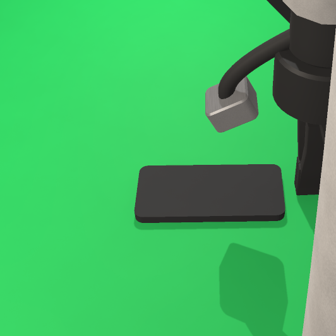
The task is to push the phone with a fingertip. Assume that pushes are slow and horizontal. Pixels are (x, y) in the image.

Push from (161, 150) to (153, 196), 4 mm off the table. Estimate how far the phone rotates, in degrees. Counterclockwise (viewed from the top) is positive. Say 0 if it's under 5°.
29
